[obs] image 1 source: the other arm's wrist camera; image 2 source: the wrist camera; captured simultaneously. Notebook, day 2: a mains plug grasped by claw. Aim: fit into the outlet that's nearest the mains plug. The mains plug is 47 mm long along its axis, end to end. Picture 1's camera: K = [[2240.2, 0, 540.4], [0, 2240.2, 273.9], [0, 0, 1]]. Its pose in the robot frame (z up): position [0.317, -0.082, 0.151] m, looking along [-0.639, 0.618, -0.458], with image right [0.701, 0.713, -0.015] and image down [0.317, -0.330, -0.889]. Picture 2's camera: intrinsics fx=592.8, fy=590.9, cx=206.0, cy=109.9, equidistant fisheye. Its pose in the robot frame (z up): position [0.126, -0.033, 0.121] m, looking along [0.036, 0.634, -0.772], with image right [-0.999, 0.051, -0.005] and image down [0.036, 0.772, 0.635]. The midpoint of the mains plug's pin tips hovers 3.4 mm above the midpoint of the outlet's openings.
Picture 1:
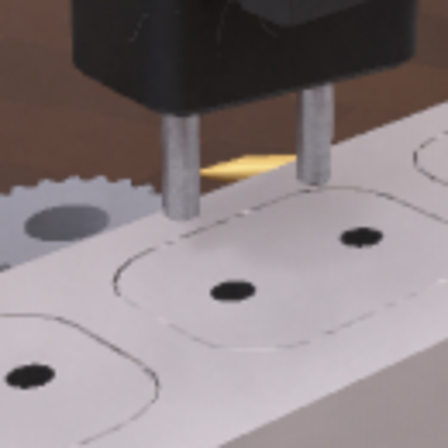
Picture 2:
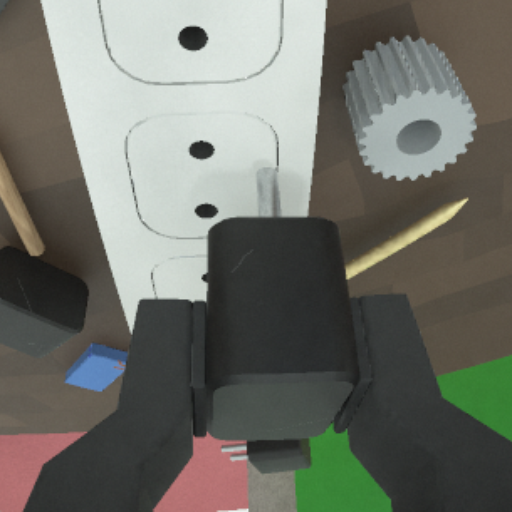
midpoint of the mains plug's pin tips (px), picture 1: (249, 197)
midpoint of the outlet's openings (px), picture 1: (298, 263)
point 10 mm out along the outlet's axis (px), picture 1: (292, 185)
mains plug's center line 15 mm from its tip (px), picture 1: (247, 79)
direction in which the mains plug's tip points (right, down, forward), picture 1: [-0.04, 0.91, 0.41]
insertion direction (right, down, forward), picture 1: [0.01, 0.89, 0.46]
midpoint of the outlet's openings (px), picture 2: (204, 182)
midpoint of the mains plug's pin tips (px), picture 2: (263, 200)
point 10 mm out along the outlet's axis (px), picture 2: (203, 217)
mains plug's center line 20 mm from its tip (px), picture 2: (268, 282)
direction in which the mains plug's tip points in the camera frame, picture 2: [0.01, -0.69, 0.72]
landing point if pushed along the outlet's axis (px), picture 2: (262, 189)
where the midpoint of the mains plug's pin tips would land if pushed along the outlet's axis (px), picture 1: (251, 223)
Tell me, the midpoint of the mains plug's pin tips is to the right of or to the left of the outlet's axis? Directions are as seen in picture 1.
left
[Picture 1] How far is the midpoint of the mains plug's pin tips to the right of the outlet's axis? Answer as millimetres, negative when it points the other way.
-5.2
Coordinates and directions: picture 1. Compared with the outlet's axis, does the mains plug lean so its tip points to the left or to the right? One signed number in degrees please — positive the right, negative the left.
-4
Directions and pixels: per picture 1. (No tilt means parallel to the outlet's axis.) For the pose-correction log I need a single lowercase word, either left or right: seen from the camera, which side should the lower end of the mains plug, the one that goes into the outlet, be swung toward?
right
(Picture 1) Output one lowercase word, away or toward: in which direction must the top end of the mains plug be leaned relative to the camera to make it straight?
toward
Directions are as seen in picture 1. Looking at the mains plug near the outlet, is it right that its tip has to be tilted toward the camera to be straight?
No
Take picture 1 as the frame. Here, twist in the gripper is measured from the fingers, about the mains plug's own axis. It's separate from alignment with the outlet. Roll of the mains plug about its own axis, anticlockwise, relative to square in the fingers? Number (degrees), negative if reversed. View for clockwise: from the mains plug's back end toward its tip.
0
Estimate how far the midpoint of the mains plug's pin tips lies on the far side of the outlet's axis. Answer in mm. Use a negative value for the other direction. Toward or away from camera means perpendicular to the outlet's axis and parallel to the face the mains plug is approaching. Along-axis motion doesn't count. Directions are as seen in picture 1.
11.7
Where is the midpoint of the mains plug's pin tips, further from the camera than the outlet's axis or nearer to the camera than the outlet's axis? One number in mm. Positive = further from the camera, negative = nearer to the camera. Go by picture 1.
11.7
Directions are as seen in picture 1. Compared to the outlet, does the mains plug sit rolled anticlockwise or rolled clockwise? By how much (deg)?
3 degrees clockwise
